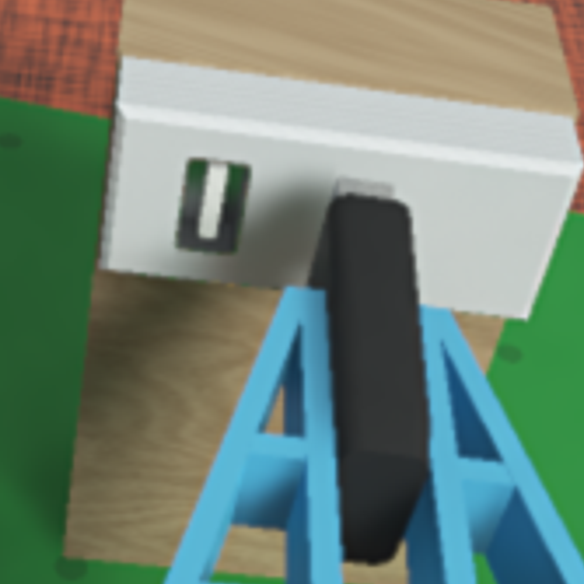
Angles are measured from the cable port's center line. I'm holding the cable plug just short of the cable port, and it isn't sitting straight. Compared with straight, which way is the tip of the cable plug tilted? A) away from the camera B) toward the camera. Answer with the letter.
B
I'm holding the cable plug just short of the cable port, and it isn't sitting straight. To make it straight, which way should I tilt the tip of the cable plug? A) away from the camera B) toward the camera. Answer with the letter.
A
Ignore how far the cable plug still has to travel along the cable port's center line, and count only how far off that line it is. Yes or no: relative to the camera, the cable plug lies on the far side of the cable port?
No
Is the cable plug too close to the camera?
Yes.
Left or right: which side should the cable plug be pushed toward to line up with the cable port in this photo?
left
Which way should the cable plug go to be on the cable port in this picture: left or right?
left
